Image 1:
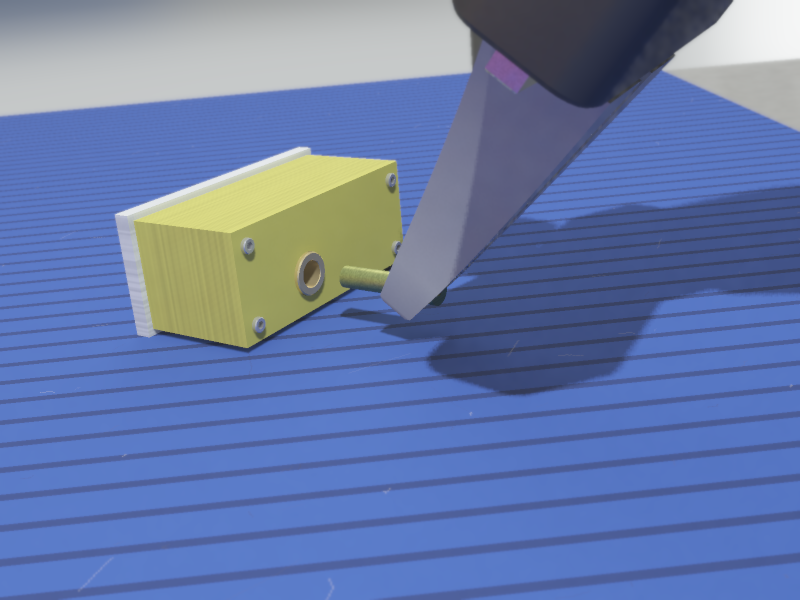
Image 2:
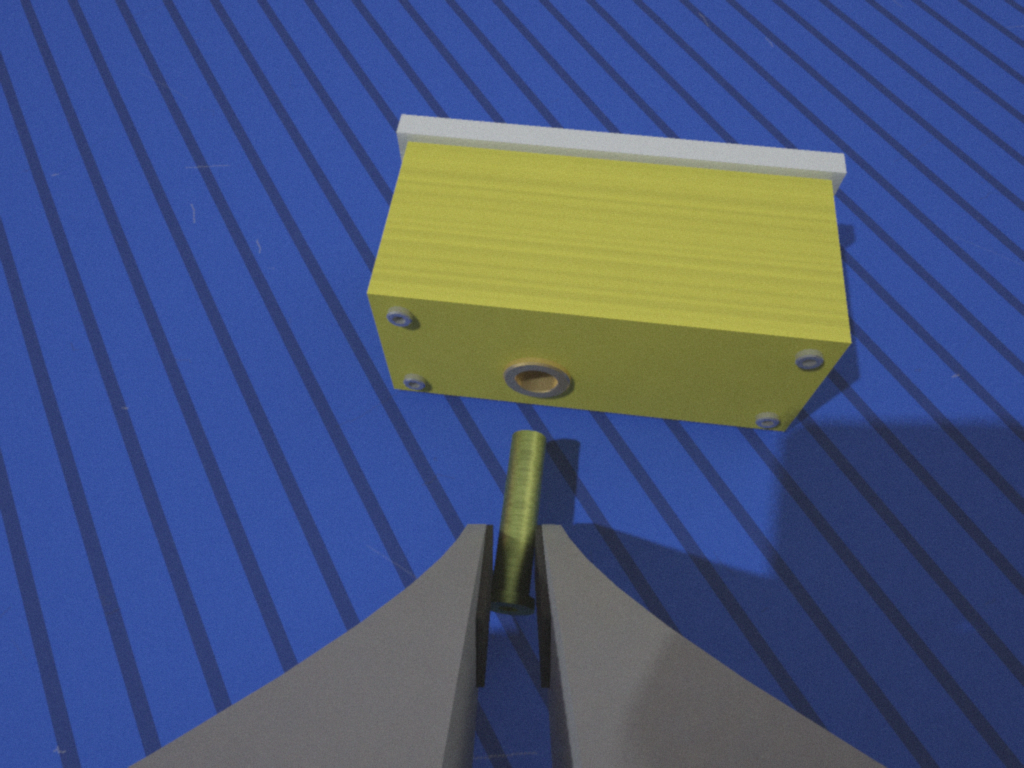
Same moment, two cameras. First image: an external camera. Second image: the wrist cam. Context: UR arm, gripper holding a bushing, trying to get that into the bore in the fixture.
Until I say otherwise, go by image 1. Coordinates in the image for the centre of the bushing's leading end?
(346, 276)

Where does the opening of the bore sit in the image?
(312, 273)

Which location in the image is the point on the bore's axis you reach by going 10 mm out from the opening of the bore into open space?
(337, 277)

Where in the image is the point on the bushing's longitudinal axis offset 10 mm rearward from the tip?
(372, 280)

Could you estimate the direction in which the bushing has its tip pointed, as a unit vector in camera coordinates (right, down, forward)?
[-0.84, -0.13, 0.53]

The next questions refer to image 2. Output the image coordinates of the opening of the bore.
(536, 381)

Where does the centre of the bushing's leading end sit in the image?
(529, 437)

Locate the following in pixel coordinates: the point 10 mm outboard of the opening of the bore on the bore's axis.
(530, 424)

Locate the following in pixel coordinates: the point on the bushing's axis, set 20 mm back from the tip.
(517, 535)

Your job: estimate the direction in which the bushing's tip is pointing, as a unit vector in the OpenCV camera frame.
[0.12, -0.87, 0.48]

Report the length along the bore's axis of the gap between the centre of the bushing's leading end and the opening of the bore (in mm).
13.3

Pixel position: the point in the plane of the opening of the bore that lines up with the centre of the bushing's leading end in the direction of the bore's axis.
(536, 380)

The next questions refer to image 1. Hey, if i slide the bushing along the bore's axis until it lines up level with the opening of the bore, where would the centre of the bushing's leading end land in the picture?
(311, 271)

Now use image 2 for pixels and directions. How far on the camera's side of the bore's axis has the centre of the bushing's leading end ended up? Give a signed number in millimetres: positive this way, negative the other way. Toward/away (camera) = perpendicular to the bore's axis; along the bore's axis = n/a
0.7

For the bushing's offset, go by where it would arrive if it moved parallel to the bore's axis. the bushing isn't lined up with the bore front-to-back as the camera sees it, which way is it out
forward, toward the camera
